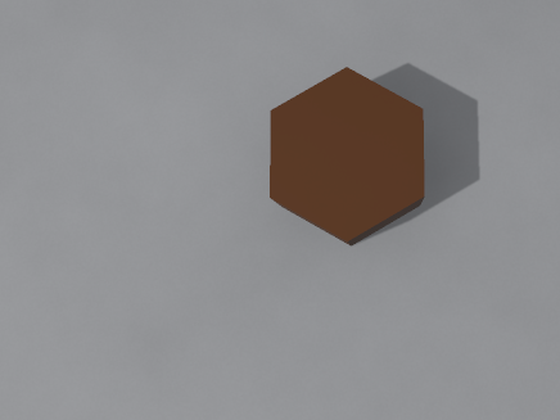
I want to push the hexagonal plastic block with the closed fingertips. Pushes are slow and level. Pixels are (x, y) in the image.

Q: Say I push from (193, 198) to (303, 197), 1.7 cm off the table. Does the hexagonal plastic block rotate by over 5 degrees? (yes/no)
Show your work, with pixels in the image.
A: In the image, it goes mostly right.
The center of mass is at (349, 160). Projected to the push's height, it's at (347, 156).
The push's line passes below the center of mass.
Pushing right, below the center of mass, turns it counterclockwise.
Answer: yes
